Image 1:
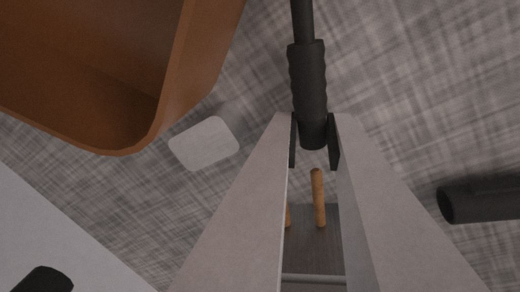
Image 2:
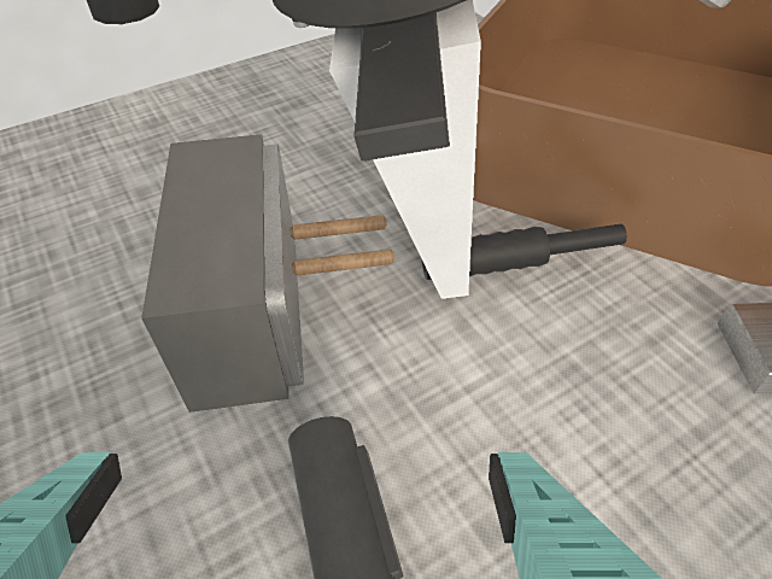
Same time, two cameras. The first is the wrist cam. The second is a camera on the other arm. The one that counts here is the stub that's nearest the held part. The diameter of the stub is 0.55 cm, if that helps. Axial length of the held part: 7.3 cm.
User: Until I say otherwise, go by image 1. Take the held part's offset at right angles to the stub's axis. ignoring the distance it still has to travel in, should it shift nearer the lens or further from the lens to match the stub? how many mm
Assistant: nearer the lens, 5 mm

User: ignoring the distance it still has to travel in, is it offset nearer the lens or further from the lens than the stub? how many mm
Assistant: further from the lens, 5 mm

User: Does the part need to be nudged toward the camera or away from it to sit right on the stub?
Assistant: Toward it

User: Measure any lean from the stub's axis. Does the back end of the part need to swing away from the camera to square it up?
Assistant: Yes

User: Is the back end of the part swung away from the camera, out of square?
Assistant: No

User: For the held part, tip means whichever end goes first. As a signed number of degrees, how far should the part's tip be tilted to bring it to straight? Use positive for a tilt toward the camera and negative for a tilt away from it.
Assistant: +2°
